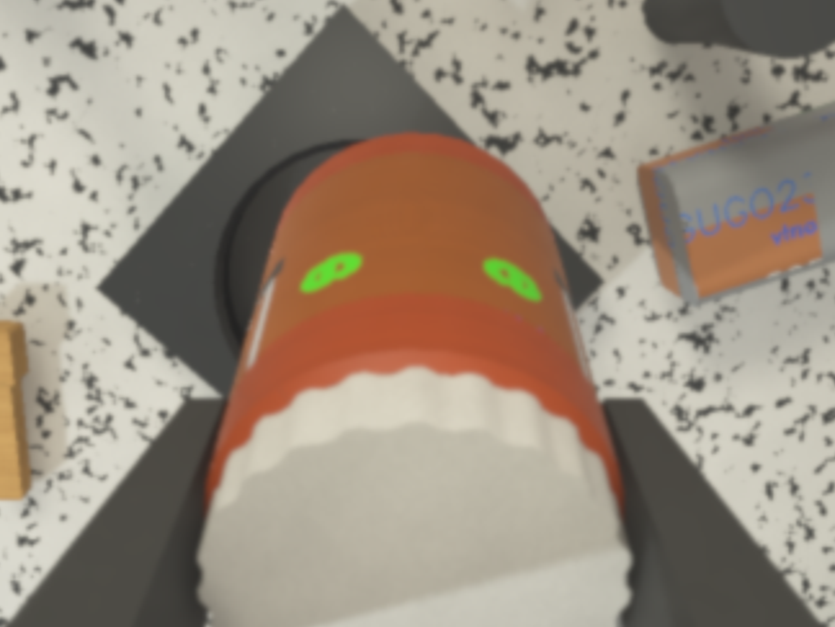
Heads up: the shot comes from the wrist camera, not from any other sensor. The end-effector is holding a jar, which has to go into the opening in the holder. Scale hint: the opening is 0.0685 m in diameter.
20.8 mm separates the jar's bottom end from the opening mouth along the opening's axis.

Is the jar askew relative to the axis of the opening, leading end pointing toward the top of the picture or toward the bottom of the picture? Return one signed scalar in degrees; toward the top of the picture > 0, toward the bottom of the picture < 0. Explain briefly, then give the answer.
Leading end at (414, 270)
50 mm back along its center line: (414, 395)
If it were straight, that would be at (429, 321)
The difference has a component of 76.9 px toward the bottom of the picture
At about 5.43 px/mm, that's 76.9 / 5.43 = 14.2 mm
Its tail end leans asin(14.2 / 50) = 16° that way, so its leading end points toward the top of the picture
Final answer: 16
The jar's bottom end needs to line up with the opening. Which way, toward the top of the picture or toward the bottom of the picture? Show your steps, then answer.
Leading end at (414, 270), opening at (360, 292)
Gap along the axis ≈ 20.8 mm
Pushed straight in, it lands at (410, 255)
Its miss has a component of 36.6 px toward the top of the picture
Scale that way ≈ 4.05 px/mm
Offset = 36.6 / 4.05 = 9.0 mm
Final answer: down
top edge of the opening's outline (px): (357, 148)
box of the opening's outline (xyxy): [221, 149, 496, 421]
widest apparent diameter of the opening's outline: 276 px
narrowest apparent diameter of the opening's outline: 271 px
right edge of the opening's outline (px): (496, 290)
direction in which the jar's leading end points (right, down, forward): [0.00, -0.61, 0.80]
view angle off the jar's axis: 27 degrees
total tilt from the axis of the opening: 17 degrees
